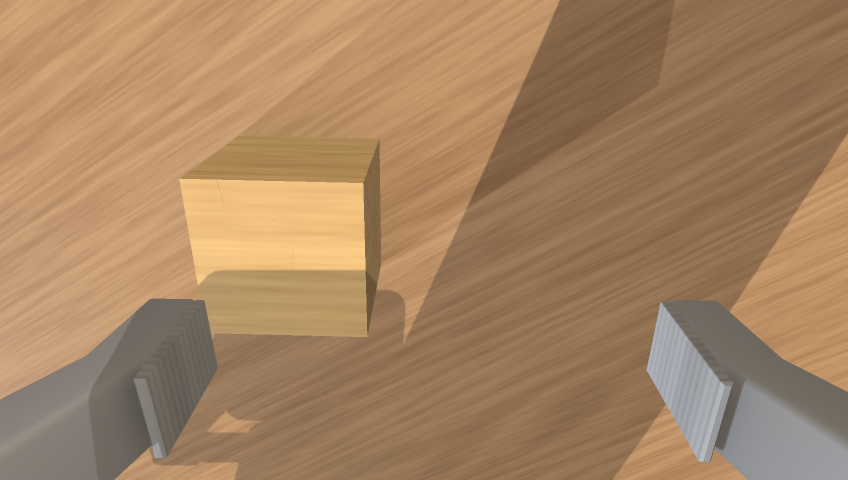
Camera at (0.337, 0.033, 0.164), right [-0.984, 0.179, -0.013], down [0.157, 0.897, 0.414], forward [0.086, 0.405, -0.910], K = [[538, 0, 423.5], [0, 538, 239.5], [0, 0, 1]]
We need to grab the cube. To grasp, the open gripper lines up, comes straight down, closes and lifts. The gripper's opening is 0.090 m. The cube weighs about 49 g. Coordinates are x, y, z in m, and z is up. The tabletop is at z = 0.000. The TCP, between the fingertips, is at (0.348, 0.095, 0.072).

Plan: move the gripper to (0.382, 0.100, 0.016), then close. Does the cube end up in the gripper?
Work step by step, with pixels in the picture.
Open fingertips: (178, 258) and (470, 259)
Their height above the table: 0.016 m
Way in: clear.
The fingers overlap it by 0.028 m from their tips.
Width at the pads: 0.043 m
Once gripped, the pads press on it head-on.
Weight: about 49 g
Center of mass: (298, 229), 0.013 m horizontally from the middle of where it's gripped
The pads can hold that.
Answer: Yes

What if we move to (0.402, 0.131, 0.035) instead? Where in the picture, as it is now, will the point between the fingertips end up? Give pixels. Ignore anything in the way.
(272, 387)

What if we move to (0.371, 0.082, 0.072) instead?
(303, 295)

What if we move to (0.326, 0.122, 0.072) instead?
(547, 421)

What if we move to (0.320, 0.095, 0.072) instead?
(566, 315)

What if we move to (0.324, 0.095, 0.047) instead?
(525, 262)

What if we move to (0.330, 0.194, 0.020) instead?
(526, 472)

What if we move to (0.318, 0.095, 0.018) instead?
(531, 214)
